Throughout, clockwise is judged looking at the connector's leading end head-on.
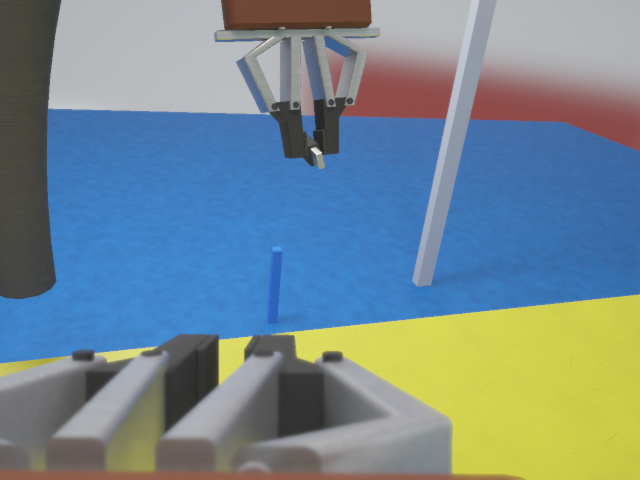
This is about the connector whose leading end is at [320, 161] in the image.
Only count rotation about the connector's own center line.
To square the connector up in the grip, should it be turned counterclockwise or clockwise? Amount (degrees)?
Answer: 15.2° clockwise
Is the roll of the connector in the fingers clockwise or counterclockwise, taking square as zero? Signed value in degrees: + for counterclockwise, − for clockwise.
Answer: 15.2
